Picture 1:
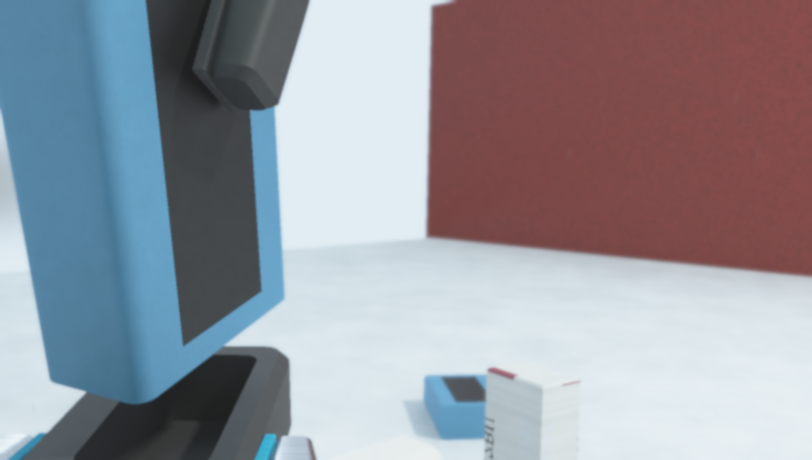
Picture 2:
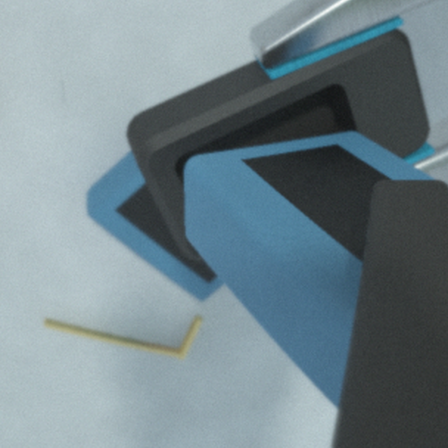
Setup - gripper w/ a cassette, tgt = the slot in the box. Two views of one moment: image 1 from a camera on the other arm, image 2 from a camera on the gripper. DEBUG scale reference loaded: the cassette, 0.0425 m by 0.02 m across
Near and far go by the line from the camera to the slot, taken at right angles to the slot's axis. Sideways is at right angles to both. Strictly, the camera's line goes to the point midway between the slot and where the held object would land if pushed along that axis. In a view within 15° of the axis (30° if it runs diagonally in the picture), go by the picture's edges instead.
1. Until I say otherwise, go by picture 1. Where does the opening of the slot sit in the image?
(178,401)

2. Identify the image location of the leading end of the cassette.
(180,332)

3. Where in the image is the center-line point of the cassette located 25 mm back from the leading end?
(165,196)

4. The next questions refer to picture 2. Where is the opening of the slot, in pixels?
(272,156)

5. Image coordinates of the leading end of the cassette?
(277,186)

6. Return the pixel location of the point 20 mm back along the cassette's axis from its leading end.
(326,227)

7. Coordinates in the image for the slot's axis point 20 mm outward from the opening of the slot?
(306,197)

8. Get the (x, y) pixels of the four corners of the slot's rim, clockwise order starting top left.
(170,160), (342,79), (363,150), (203,231)

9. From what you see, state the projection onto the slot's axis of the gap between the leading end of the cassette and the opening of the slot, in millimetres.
11.5

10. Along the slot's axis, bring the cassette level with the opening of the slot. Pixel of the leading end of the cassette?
(259,162)

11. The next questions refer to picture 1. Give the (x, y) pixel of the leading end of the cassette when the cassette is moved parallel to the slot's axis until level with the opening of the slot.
(183,393)

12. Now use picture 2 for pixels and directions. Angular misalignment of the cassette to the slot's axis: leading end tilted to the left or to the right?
Left

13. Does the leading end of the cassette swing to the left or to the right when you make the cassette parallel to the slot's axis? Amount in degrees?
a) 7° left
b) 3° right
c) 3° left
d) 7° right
d

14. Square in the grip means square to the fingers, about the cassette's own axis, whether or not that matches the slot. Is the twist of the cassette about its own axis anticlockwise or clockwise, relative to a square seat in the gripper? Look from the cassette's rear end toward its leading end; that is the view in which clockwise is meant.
Clockwise

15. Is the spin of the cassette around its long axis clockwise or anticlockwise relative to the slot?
Clockwise

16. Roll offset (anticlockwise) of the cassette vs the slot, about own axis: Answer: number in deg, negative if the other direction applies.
-22

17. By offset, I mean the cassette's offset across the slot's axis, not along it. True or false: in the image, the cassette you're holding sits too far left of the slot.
True

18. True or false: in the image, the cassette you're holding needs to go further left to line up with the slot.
False
